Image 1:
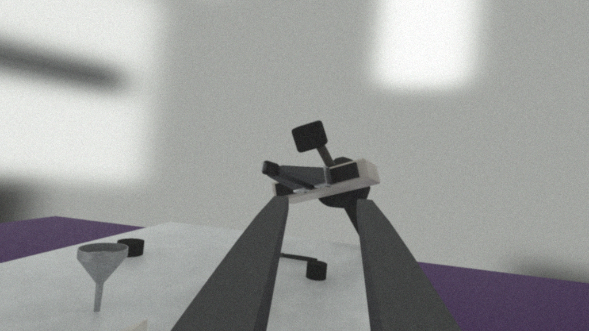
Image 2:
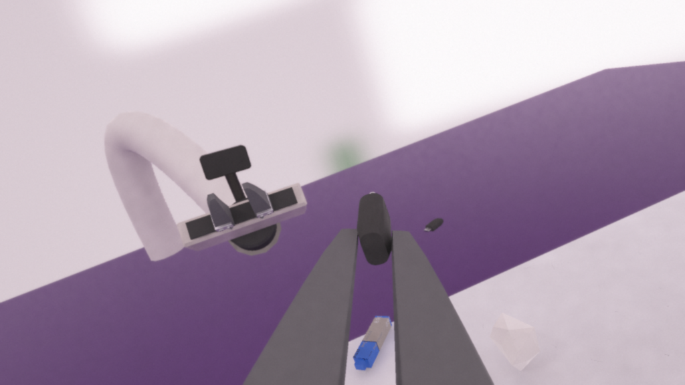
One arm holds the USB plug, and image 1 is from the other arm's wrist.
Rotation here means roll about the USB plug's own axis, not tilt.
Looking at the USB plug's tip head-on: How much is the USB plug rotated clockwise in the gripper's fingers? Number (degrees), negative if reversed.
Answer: 19
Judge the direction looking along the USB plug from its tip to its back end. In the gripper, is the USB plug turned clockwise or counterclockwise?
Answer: Clockwise
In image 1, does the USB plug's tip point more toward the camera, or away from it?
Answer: Toward
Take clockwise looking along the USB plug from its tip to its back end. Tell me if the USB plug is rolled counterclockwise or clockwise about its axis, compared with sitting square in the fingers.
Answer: Clockwise
